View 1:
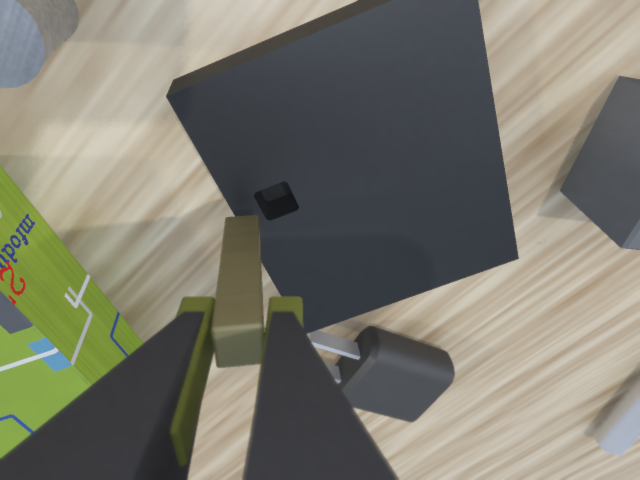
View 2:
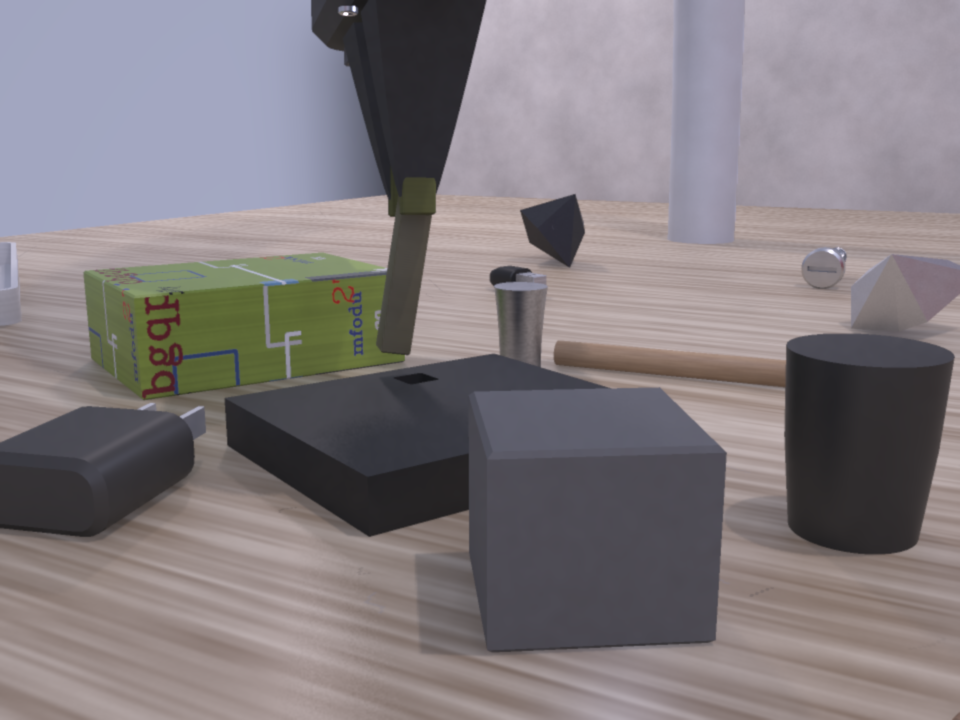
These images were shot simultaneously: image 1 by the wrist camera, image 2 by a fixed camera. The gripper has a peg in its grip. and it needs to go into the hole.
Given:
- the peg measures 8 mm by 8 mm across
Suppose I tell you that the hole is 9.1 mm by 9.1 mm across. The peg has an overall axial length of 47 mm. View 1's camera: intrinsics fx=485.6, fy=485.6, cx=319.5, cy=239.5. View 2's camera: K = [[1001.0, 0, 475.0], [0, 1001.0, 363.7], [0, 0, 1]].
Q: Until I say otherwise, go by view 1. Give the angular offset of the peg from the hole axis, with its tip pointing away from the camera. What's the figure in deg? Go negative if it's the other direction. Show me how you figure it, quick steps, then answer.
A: Tip at [243, 230]
30 mm back along its center line: [240, 293]
If it were straight, that would be at [241, 315]
The difference has a component of 20.0 px nearer to the camera
At about 3.9 px/mm, that's 20.0 / 3.9 = 5.1 mm
Its rear end leans asin(5.1 / 30) = 10° that way, so its tip points further from the camera
So: 10
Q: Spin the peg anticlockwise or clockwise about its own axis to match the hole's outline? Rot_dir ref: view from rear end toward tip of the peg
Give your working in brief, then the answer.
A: Across its tip, its midline runs from [228, 231] to [257, 229]
Matched to the hole, that would run from [229, 235] to [256, 224]
So it's rolled about 21° clockwise
So: anticlockwise
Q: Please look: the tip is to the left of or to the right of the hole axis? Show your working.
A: Tip at [243, 230], hole at [276, 201]
Gap along the axis ≈ 5.6 mm
Pushed straight in, it lands at [243, 218]
Its miss has a component of 33.9 px to the left
Scale that way ≈ 3.99 px/mm
Offset = 33.9 / 3.99 = 8.5 mm
So: left
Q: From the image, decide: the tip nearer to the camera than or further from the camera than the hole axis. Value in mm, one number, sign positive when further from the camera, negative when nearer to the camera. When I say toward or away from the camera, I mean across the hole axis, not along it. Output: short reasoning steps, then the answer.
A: View 1: tip at [243, 230], hole at [276, 201]
View 2: tip at [392, 351], hole at [416, 378]
Let g be the gap along the axis, d the offset away from view 1's camera, and s the offset to the right in view 1
s ≈ -8.5 mm
In view 1 it looks 6.3 mm out along the axis: 0.5 g + 0.86 d + 0.06 s = 6.3
In view 2 it looks 7.3 mm out along the axis: 0.97 g - 0.04 d - 0.24 s = 7.3
Solving: g = 5.6 mm, d = 4.7 mm
So: 4.7
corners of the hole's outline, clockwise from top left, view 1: [252, 193], [286, 180], [300, 209], [267, 221]
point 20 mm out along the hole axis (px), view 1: [280, 247]
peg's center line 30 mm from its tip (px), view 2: [410, 237]
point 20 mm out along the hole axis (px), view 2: [414, 301]
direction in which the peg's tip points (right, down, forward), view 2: [-0.17, 0.97, 0.20]
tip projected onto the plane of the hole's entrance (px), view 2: [393, 371]
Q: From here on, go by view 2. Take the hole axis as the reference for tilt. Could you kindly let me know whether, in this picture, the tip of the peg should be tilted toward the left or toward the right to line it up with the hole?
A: The tip should be tilted toward the right.
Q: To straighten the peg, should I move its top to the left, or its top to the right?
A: Top to the left
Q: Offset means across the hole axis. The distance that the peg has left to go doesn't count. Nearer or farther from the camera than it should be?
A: farther
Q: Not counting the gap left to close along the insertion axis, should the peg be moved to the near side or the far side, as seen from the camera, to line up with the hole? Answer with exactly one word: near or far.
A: near
